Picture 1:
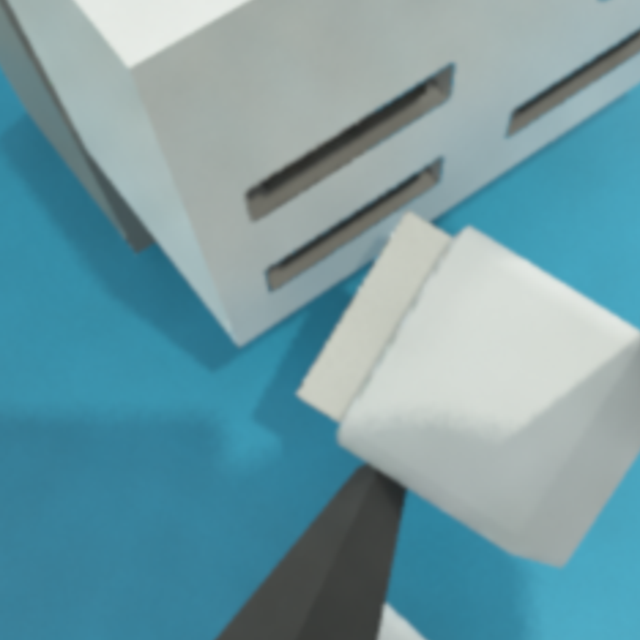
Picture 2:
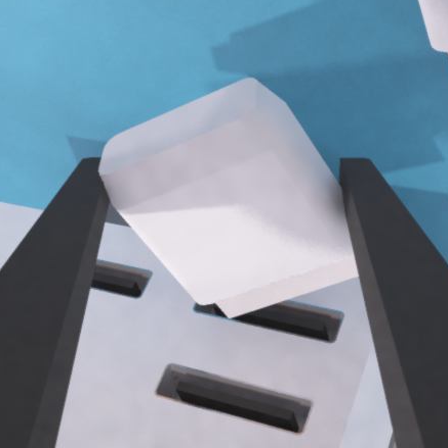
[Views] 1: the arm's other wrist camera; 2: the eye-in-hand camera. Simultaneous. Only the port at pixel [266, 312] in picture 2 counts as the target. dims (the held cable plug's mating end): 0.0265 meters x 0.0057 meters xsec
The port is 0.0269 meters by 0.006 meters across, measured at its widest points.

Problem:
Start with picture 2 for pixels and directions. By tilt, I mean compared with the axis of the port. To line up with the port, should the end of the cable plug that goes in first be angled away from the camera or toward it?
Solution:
away
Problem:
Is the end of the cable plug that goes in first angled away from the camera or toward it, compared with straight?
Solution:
toward
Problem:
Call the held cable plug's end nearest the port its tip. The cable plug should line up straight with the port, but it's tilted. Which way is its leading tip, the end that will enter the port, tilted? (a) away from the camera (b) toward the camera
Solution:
b
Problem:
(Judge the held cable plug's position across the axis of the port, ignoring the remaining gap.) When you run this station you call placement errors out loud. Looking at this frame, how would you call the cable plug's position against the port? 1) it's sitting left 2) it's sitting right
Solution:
2
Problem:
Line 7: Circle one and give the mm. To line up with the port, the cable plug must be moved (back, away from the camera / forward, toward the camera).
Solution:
Back, away from the camera, 2.1 mm
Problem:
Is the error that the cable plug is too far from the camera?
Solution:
No
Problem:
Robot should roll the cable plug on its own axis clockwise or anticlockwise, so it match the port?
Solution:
clockwise
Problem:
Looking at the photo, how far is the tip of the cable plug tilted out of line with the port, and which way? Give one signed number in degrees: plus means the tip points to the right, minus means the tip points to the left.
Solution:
16°
